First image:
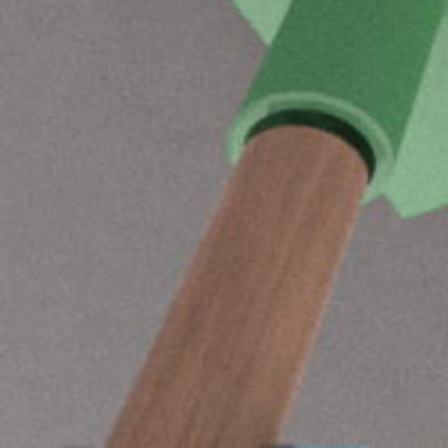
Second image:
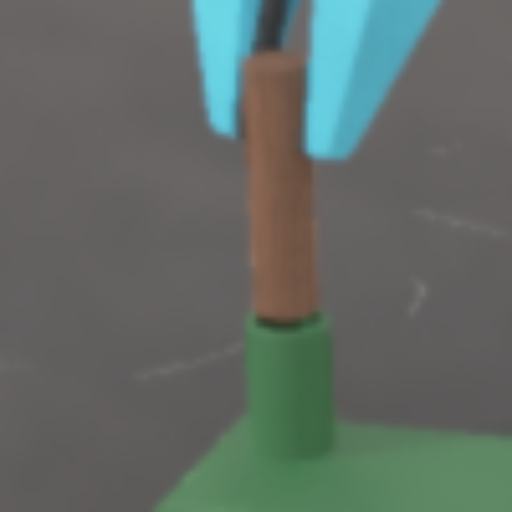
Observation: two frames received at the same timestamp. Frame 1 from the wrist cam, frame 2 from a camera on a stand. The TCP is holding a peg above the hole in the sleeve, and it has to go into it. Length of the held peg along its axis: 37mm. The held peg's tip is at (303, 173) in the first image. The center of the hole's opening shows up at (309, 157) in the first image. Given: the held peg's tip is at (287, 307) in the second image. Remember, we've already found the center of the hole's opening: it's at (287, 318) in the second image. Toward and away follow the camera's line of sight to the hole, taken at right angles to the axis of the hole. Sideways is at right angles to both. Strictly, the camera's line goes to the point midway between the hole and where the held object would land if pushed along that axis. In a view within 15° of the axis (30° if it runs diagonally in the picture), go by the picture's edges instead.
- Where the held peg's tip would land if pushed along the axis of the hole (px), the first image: (309, 157)
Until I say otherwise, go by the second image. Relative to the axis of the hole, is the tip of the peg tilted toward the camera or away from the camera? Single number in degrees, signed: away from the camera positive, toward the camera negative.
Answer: 0
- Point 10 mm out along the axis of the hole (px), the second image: (284, 253)
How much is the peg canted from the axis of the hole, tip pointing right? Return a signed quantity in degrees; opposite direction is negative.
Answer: 0
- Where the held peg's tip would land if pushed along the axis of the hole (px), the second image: (287, 318)
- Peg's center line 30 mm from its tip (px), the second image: (277, 110)
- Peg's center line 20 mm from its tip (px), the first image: (210, 402)
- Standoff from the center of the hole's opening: 1.7 mm
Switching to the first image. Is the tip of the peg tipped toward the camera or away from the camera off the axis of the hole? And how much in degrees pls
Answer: 0 degrees
